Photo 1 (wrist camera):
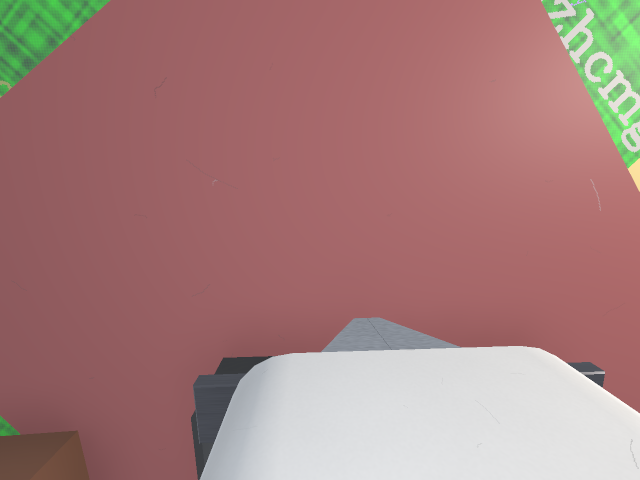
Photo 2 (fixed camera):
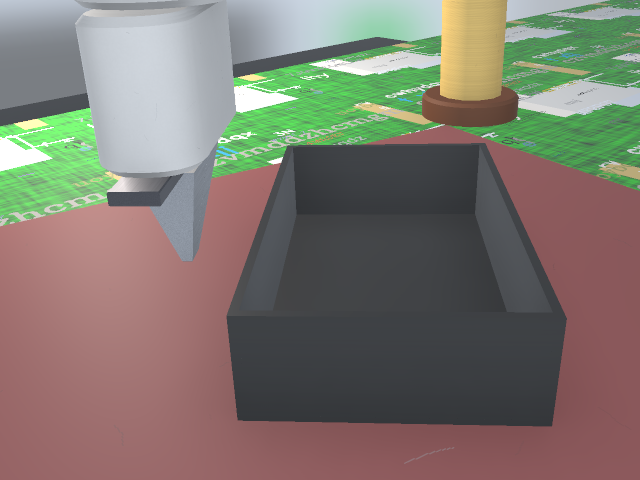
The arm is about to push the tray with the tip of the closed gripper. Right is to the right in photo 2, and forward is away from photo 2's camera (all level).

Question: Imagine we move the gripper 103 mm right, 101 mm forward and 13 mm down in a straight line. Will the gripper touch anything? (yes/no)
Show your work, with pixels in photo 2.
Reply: Path of the gripper's tip: (190, 256) to (382, 198)
Height above the table: 30 mm to 16 mm
After 45 mm, a finger hits the tray at (270, 195).
Answer: yes
